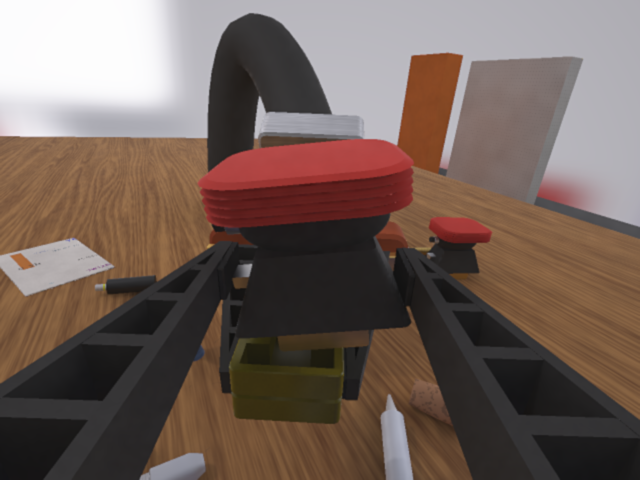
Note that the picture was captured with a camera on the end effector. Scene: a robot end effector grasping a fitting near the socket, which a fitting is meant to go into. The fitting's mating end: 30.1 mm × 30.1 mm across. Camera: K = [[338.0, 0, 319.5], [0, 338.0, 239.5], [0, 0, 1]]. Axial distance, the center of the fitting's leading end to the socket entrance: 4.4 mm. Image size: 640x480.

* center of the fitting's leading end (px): [324, 321]
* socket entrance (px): [292, 334]
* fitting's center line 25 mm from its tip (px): [318, 264]
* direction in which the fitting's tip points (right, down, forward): [0.09, 0.90, 0.42]
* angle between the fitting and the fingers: 88.5°
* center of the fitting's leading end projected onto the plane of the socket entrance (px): [324, 331]
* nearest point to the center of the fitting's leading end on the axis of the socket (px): [292, 325]
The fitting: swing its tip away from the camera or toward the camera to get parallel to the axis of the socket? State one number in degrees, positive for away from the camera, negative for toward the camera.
-1.4
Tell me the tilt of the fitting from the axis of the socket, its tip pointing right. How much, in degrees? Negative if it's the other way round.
7.5
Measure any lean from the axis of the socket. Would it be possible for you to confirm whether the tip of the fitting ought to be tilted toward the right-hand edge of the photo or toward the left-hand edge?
It ought to be tilted toward the left-hand edge.
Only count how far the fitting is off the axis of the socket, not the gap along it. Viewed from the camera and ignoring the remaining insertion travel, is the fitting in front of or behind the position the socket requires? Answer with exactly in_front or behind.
behind
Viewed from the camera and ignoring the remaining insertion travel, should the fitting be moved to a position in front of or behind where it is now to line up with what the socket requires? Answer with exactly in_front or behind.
in_front
